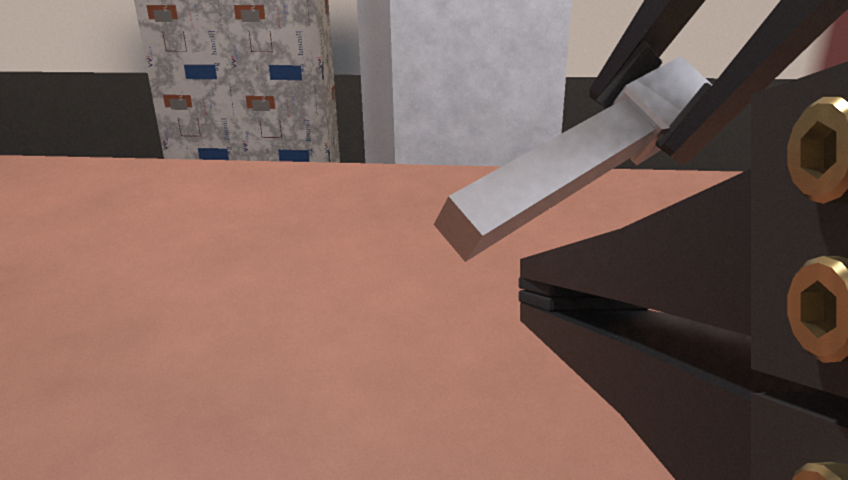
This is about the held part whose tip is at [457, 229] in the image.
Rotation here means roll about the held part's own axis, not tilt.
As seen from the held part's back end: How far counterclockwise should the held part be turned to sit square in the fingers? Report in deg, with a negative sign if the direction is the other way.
-11.7
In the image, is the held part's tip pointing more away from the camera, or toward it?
Toward
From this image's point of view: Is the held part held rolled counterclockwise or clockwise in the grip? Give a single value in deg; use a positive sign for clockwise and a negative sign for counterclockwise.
11.7
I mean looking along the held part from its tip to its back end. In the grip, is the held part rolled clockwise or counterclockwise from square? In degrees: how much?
Clockwise, 11.7 deg
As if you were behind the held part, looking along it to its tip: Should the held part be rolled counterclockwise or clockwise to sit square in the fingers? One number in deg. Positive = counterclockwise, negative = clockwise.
-11.7
